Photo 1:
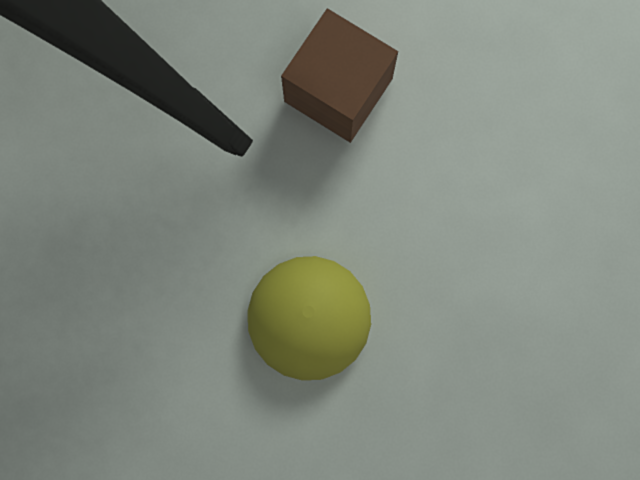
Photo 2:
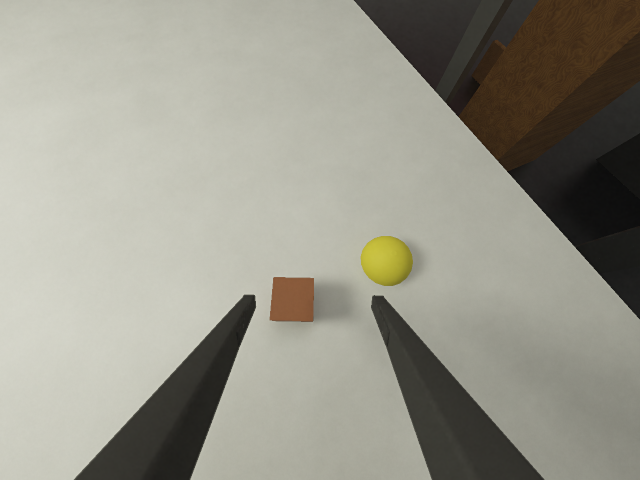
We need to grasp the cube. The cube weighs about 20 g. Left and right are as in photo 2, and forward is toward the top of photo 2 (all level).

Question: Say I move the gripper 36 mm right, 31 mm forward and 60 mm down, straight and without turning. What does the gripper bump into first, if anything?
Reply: The cube

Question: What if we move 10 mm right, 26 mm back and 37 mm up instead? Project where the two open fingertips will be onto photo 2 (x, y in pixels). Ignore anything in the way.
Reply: (251, 370) and (435, 370)

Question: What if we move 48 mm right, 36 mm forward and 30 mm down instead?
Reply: (340, 252) and (424, 253)
